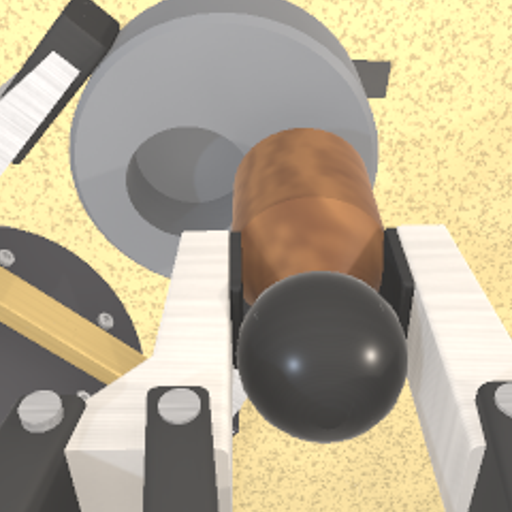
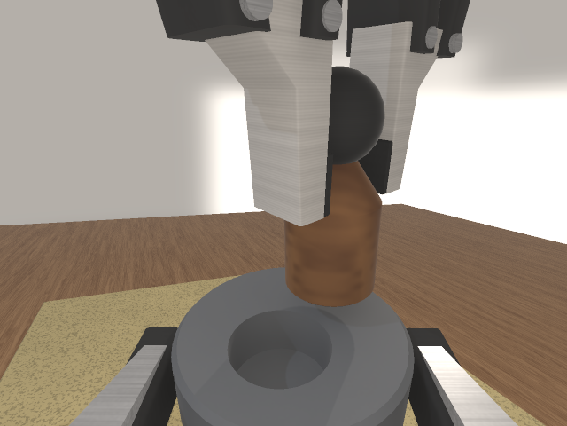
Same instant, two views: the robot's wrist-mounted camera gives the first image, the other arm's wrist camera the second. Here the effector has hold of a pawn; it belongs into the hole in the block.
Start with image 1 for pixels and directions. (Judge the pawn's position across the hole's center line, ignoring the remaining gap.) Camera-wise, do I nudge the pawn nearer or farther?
farther
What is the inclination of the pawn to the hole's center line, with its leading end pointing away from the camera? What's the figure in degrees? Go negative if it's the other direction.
1
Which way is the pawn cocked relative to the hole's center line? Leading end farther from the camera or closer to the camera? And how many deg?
farther, 1°
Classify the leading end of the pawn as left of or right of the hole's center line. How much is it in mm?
right, 21.8 mm
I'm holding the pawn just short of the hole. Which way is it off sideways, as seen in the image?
Right.
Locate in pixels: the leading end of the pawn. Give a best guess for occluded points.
(300, 187)
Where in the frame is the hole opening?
(189, 184)
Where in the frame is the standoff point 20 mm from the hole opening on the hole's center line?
(182, 241)
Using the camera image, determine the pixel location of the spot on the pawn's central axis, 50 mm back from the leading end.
(323, 381)
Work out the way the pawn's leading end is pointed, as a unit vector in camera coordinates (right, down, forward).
[0.05, -0.56, 0.83]
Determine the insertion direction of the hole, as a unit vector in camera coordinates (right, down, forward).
[0.04, -0.56, 0.82]
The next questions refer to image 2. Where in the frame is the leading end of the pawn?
(329, 280)
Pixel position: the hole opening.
(279, 343)
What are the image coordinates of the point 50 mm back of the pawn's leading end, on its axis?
(336, 96)
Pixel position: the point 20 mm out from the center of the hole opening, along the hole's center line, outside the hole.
(279, 274)
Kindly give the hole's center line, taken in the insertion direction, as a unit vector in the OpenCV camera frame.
[0.01, 0.93, 0.37]
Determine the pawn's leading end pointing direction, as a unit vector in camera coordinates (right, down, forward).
[0.02, 0.93, 0.37]
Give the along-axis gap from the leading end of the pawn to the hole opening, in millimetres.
7.4 mm
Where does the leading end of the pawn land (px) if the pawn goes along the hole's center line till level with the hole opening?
(327, 301)
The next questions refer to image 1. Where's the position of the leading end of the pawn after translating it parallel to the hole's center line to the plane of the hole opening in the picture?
(297, 168)
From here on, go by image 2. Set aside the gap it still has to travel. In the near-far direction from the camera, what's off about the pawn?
It's too far from the camera.
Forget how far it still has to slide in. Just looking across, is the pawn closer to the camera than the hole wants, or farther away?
farther away
